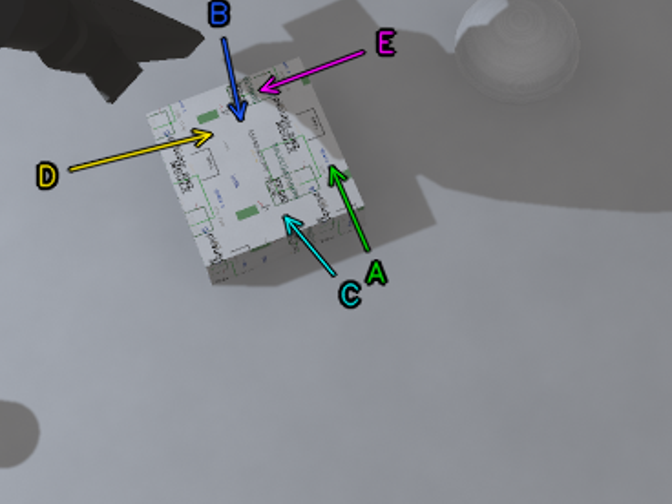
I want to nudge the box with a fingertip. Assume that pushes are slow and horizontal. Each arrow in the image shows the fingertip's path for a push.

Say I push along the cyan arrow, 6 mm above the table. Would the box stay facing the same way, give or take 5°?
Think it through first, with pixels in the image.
The push goes from [333, 274] to [286, 217].
In the image, it goes mostly up.
The center of mass is at [256, 170]. Projected to the push's height, it's at [257, 176].
The push's line passes through the center of mass.
Pushing up, through the center of mass, slides it with almost no turn.
Answer: Yes
